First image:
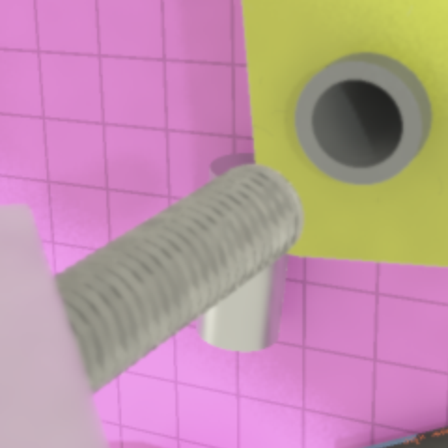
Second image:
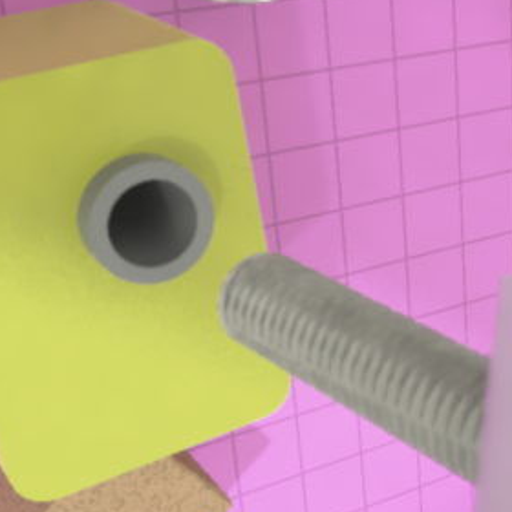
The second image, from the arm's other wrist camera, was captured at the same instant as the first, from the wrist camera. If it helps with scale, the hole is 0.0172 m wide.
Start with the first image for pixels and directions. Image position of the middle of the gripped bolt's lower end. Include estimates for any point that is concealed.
(260, 209)
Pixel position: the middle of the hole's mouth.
(356, 124)
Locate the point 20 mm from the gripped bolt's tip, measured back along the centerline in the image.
(194, 253)
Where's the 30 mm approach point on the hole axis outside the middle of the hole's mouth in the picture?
(300, 176)
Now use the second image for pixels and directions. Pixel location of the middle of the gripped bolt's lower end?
(259, 297)
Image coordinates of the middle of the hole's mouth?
(153, 224)
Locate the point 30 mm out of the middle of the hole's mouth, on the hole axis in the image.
(216, 273)
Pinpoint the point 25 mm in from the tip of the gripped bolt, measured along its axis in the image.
(350, 347)
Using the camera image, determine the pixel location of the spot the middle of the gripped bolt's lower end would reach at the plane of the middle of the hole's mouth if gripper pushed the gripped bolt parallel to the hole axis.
(158, 220)
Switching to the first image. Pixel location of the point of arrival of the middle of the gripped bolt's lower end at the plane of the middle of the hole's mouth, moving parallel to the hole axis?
(350, 126)
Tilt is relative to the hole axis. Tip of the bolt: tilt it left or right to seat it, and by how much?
Left by 6.8°
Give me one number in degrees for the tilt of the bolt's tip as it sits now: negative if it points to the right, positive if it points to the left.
-6.8°
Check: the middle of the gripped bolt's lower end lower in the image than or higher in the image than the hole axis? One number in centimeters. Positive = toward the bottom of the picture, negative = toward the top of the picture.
0.07
